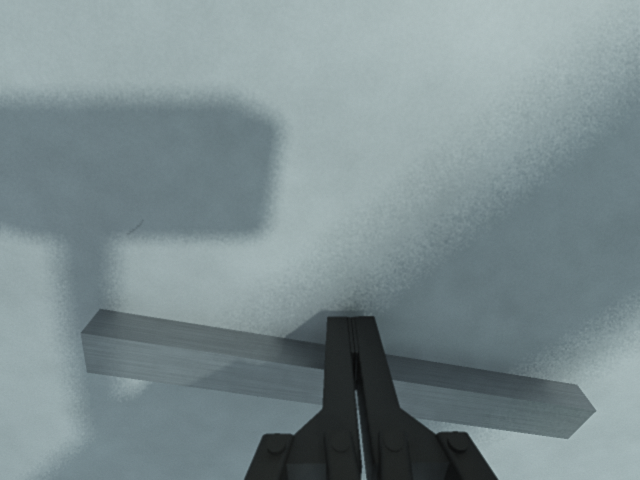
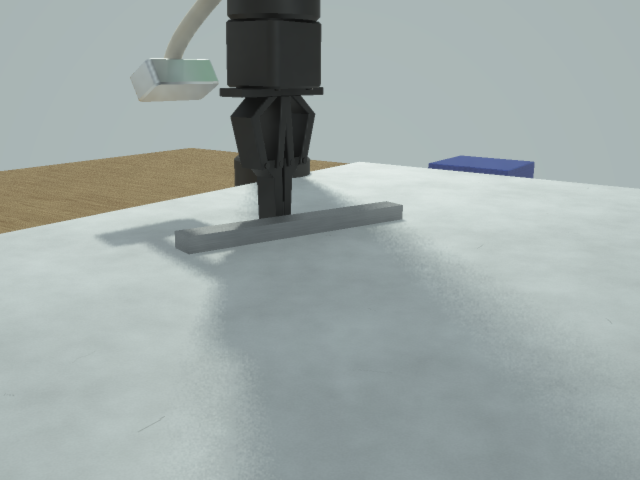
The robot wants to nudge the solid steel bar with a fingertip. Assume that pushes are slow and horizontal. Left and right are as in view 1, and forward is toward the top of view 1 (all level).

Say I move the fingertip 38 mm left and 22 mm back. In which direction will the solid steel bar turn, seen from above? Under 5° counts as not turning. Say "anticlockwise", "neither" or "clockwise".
anticlockwise
